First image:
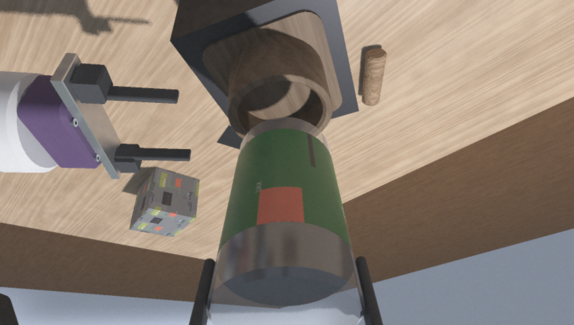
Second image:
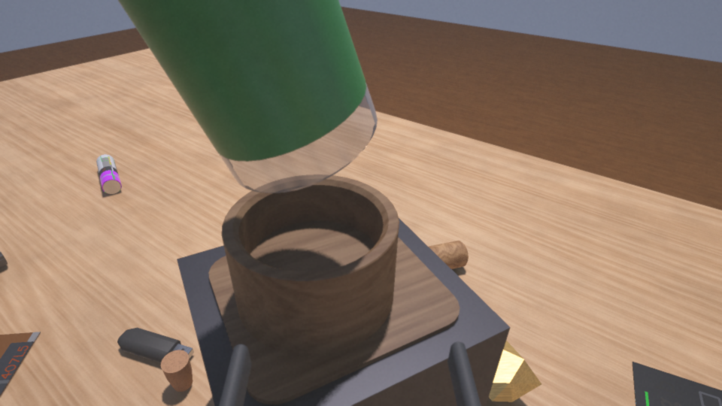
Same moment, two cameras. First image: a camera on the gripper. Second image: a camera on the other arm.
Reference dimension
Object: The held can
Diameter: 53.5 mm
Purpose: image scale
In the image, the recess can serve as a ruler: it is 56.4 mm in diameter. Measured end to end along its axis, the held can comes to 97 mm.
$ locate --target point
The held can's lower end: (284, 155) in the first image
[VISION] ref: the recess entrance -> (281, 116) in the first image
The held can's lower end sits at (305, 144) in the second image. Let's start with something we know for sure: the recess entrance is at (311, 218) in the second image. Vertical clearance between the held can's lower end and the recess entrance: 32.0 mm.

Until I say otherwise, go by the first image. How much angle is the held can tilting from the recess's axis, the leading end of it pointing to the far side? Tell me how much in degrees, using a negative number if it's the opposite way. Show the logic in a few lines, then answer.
If it were straight, the held can would be seen about 54° from end-on
It's seen about 35° from end-on
Its tail end leans 54 - 35 = 19° to the near side, so its leading end points to the far side
Answer: 19

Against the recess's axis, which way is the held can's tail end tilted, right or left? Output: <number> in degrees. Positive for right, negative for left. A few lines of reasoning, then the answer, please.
Leading end at (284, 155)
50 mm back along its center line: (285, 217)
If it were straight, that would be at (292, 236)
The difference has a component of 5.4 px left
At about 2.08 px/mm, that's 5.4 / 2.08 = 2.6 mm
Its tail end leans asin(2.6 / 50) = 3° that way, so its leading end points right
Answer: -3

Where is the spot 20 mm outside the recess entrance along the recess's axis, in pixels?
(283, 140)

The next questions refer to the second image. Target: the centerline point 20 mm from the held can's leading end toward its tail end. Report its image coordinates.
(281, 94)

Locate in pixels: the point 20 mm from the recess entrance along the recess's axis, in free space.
(308, 174)

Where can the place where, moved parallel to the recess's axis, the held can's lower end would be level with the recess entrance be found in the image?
(310, 218)

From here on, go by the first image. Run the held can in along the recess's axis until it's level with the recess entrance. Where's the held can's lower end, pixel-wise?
(281, 116)
